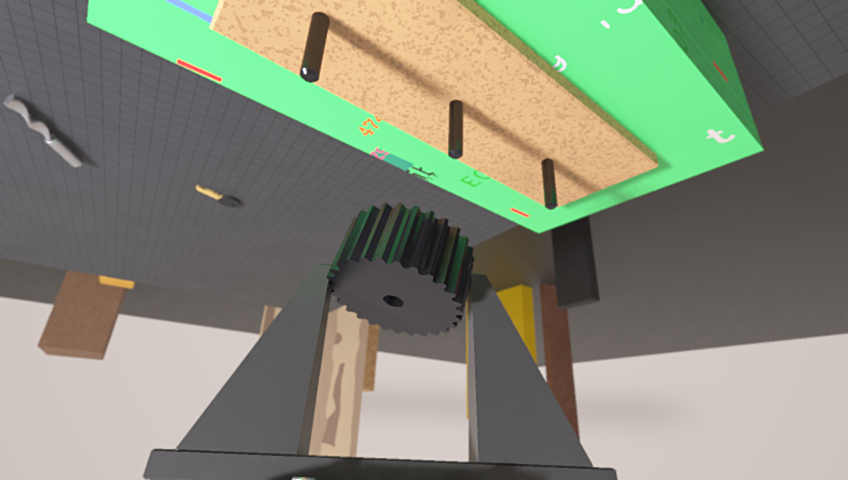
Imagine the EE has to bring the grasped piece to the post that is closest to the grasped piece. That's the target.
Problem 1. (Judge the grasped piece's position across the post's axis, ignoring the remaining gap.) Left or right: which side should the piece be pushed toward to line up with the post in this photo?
right

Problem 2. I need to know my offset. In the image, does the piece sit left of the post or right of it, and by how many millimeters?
Left of it, 13.8 mm

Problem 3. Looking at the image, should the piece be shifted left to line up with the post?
No

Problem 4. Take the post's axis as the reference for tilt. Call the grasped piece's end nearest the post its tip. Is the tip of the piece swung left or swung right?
It's swung right.

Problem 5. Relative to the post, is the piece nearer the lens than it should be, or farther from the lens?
Nearer

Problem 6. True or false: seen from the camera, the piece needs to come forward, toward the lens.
False

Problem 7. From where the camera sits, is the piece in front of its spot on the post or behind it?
in front

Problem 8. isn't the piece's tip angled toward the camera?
no

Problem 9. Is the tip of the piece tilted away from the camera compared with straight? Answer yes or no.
yes

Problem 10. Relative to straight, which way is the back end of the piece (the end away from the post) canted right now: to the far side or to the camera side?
Camera side
